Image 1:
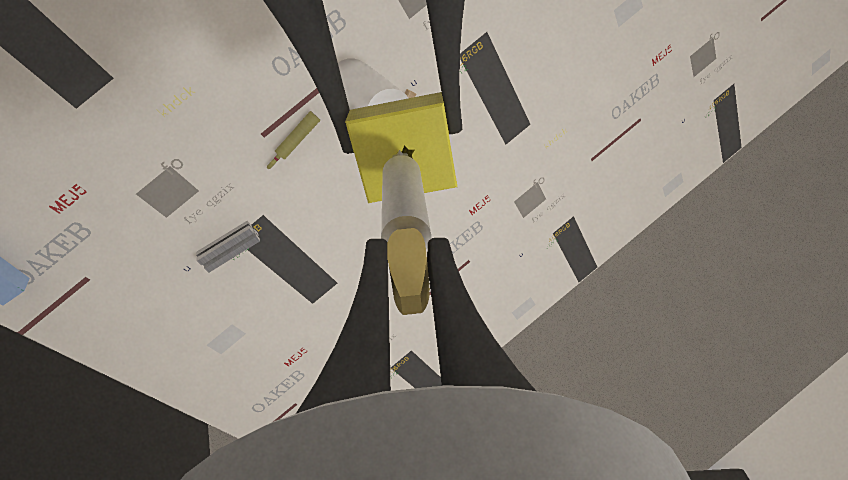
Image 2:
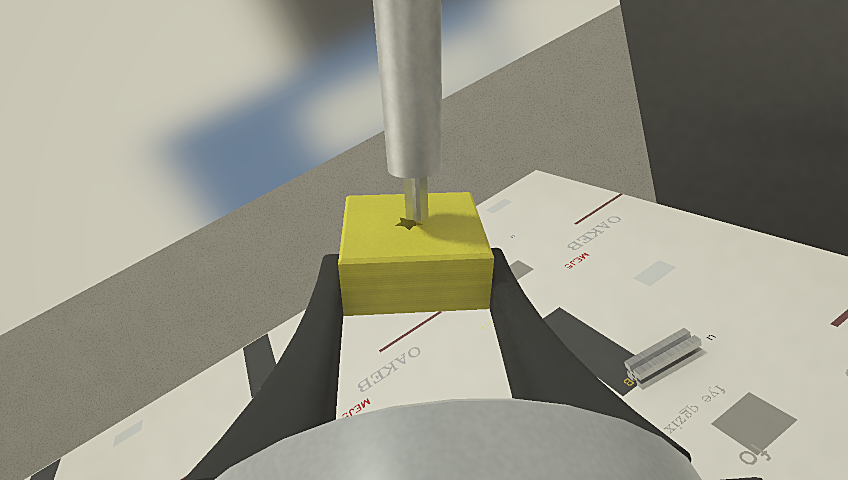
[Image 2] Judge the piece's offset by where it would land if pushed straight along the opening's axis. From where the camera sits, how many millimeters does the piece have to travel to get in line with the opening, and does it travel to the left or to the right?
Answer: 2 mm, to the left
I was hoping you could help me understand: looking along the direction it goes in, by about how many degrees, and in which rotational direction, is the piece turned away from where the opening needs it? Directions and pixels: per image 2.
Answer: 6° clockwise
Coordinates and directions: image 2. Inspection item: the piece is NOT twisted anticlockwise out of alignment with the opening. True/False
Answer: True
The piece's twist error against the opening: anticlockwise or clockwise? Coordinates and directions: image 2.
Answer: The twist error is clockwise.
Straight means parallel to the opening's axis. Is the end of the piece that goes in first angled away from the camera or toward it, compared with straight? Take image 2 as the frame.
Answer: toward
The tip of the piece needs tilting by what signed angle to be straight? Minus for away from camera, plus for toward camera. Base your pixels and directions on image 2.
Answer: -5°
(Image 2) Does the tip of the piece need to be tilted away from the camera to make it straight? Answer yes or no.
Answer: yes
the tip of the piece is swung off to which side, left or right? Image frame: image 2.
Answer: right
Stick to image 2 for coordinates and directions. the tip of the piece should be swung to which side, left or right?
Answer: left
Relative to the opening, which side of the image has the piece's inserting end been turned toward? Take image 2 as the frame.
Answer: Right
